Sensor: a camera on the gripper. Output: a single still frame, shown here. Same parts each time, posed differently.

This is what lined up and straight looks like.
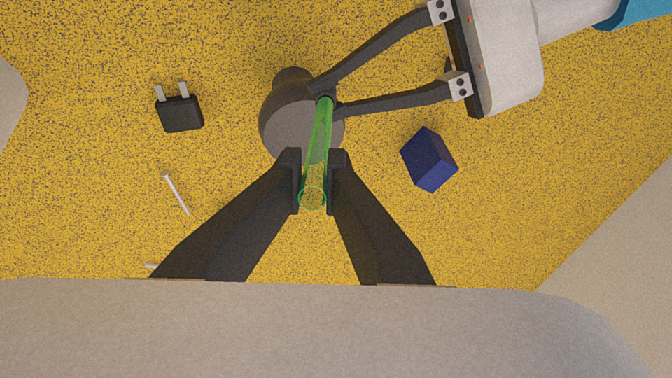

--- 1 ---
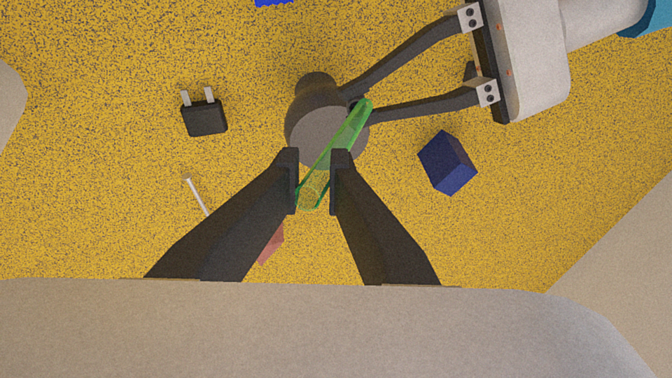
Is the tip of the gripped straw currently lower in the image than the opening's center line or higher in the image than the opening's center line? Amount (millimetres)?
Higher, 5 mm
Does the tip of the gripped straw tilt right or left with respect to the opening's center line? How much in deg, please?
Right, 11°

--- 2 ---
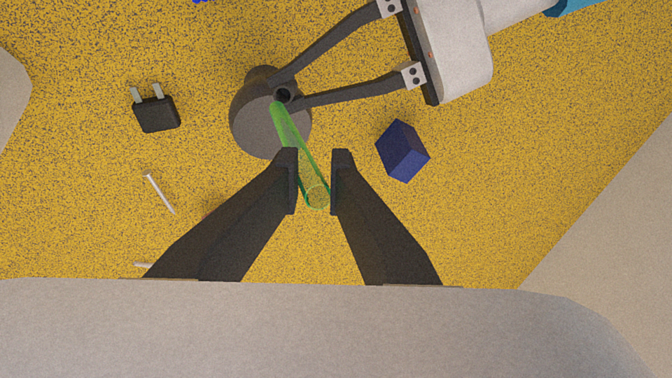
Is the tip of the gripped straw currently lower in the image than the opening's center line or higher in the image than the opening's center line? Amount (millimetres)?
Lower, 4 mm
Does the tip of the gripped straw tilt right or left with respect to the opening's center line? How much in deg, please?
Left, 13°
